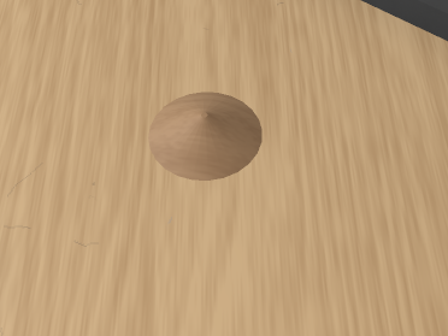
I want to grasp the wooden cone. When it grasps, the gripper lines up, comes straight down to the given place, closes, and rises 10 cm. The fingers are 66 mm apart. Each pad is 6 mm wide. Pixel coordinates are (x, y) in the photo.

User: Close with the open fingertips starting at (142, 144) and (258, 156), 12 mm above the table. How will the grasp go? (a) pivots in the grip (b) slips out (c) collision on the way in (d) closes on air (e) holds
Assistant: d
